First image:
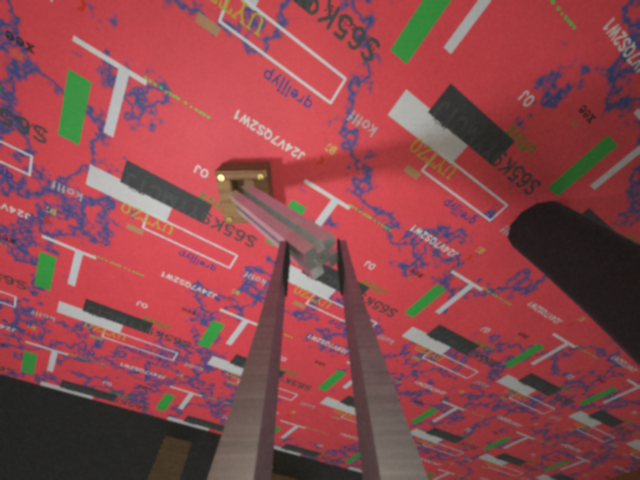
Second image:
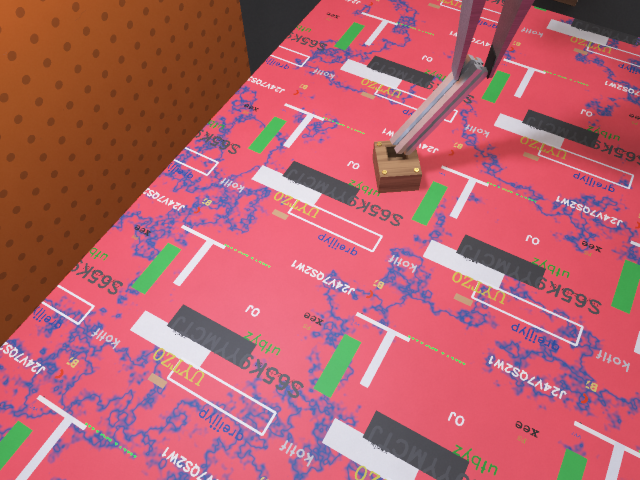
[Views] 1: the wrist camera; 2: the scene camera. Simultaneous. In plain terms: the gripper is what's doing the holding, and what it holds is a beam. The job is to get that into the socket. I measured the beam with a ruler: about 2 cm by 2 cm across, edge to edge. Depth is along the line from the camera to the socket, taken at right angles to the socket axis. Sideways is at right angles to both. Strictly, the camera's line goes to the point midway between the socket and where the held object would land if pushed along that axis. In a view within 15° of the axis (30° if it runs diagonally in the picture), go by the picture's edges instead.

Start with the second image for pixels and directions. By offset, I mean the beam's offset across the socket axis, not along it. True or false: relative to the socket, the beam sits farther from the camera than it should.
False

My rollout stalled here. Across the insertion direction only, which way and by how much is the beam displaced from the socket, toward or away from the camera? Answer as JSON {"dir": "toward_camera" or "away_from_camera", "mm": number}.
{"dir": "toward_camera", "mm": 2.1}

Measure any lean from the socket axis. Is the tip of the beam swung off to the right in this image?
No.

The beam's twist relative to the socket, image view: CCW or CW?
CCW

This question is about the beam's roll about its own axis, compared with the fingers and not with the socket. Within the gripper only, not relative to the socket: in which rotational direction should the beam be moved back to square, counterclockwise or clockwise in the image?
Clockwise

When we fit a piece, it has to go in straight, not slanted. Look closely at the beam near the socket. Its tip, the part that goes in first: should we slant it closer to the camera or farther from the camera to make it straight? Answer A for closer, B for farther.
B

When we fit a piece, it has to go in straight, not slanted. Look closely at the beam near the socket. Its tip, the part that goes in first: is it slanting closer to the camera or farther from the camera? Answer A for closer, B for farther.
A

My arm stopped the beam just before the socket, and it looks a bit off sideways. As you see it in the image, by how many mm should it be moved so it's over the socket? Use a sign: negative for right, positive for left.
+2.2 mm

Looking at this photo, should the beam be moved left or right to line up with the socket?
It should be moved left.

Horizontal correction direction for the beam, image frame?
left
